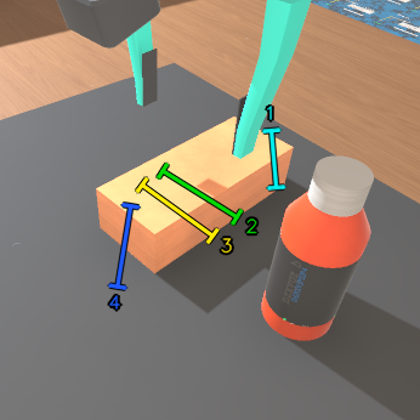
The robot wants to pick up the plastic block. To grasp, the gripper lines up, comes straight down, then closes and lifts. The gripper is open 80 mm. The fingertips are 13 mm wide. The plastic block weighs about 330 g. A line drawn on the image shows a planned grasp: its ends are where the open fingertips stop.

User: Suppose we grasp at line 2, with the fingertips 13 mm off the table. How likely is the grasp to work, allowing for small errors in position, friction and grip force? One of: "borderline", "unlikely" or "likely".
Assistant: likely
